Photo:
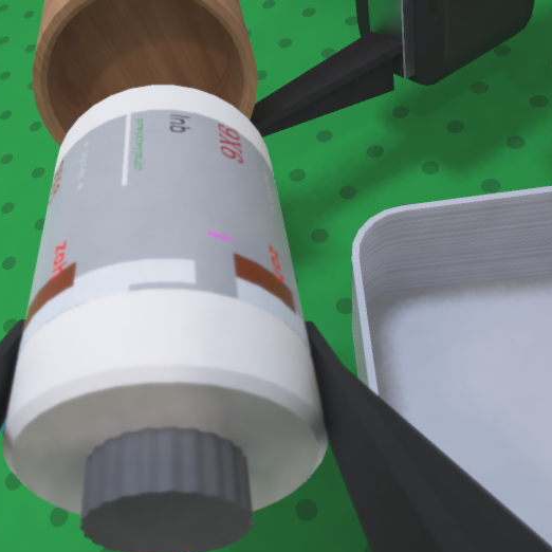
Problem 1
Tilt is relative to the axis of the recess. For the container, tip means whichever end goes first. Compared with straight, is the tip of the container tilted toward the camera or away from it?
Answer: The tip is tilted 2.3° away from the camera.

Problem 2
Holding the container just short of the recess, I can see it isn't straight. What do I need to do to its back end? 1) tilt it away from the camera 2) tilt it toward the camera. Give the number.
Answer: 1

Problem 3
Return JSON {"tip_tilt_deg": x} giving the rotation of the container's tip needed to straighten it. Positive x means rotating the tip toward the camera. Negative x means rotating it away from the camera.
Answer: {"tip_tilt_deg": 2.3}

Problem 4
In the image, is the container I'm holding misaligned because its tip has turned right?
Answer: Yes

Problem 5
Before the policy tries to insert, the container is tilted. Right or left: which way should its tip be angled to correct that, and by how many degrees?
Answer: Left, 2.4 degrees

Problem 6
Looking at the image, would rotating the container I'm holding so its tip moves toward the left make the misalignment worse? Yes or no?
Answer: No

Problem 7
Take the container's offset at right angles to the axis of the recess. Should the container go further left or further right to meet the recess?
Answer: left

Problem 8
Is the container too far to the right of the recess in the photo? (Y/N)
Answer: Y
